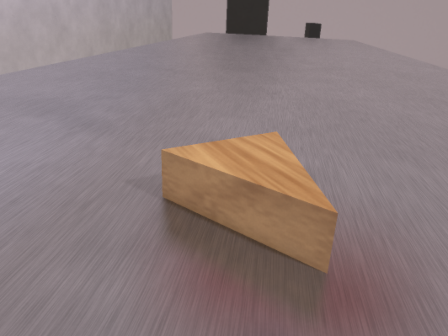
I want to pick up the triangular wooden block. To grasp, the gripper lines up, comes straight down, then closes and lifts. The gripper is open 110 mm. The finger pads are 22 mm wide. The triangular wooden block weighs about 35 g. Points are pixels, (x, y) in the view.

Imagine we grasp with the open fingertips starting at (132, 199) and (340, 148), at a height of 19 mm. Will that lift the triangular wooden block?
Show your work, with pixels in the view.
Way in: clear.
The fingers overlap it by 5 mm from their tips.
Width at the pads: 51 mm
Once gripped, the pads press on it about 25° from head-on.
Weight: about 35 g
Center of mass: (250, 182), 2 mm horizontally from the middle of where it's gripped
The pads can hold that.
Answer: Yes.
